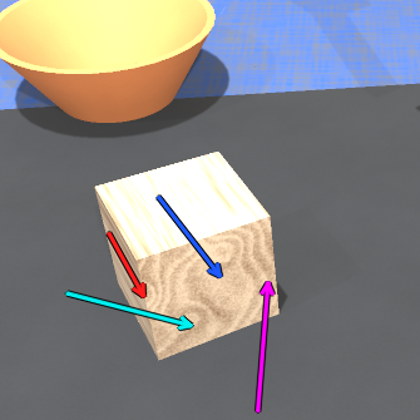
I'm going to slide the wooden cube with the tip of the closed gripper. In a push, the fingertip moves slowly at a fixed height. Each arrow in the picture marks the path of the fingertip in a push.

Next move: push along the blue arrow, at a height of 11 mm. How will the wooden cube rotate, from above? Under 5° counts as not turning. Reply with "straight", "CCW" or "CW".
CW
